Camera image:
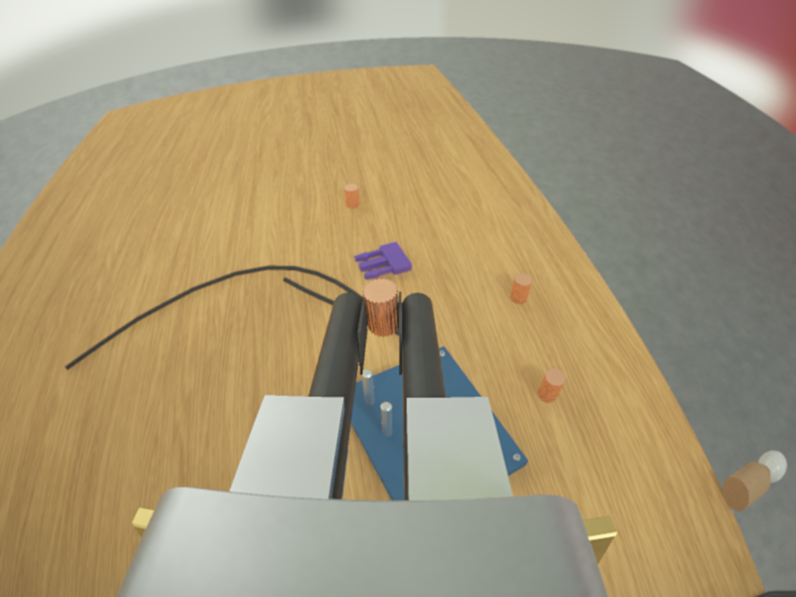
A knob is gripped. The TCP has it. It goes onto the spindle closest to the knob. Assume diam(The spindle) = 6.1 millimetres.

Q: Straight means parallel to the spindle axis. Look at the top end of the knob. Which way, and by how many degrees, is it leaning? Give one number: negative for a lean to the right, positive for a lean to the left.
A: +3°
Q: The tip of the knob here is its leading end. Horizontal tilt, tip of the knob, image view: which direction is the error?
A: Right
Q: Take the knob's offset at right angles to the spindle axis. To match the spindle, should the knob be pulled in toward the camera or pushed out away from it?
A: Pulled in
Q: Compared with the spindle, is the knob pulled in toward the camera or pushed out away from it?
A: Pushed out
